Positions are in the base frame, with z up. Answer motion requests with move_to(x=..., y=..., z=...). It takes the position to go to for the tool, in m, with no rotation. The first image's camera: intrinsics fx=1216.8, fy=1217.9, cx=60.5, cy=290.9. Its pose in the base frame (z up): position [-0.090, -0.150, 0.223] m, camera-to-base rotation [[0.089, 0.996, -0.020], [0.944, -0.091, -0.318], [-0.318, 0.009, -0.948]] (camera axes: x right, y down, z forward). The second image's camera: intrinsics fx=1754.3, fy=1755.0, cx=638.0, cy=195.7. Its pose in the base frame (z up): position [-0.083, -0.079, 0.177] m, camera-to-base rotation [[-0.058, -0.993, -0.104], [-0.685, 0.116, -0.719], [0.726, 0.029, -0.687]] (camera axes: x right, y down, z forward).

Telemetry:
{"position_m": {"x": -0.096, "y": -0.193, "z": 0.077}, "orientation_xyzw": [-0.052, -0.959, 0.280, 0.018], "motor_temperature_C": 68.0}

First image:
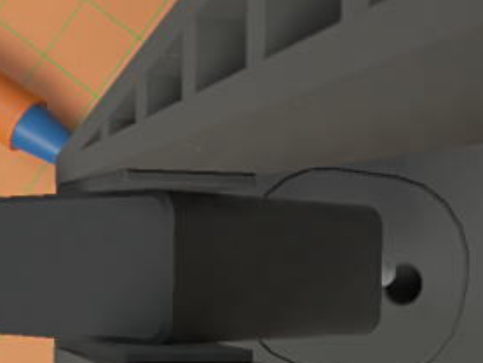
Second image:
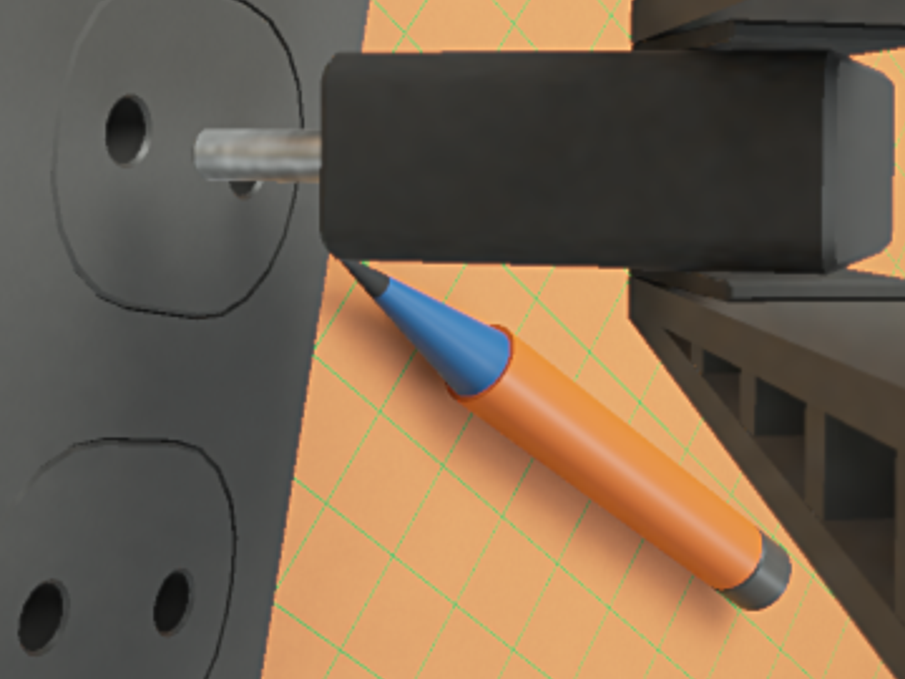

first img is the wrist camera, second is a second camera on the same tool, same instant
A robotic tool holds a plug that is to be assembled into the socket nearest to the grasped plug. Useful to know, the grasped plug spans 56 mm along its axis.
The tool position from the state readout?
{"x": -0.096, "y": -0.193, "z": 0.077}
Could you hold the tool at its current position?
move_to(x=-0.096, y=-0.193, z=0.077)
